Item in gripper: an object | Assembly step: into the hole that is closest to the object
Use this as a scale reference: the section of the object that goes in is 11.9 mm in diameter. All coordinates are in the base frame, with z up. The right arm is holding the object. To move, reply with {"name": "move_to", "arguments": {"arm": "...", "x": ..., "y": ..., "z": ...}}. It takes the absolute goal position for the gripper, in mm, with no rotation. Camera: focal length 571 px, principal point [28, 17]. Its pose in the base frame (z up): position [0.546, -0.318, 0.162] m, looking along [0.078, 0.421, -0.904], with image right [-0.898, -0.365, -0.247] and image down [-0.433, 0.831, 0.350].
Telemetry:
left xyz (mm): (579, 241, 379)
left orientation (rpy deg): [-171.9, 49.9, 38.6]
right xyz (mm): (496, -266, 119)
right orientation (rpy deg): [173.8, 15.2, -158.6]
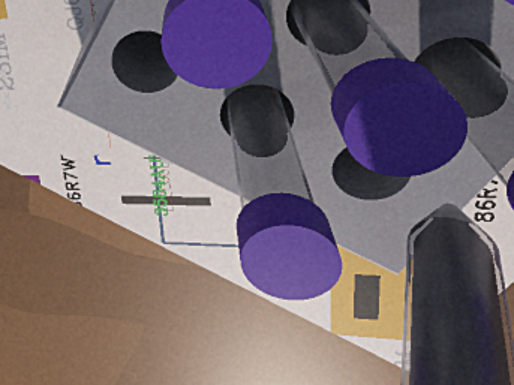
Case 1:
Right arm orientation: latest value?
[173.8, 15.2, -158.6]
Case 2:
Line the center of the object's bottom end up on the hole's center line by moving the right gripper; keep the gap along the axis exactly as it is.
{"name": "move_to", "arguments": {"arm": "right", "x": 496, "y": -256, "z": 119}}
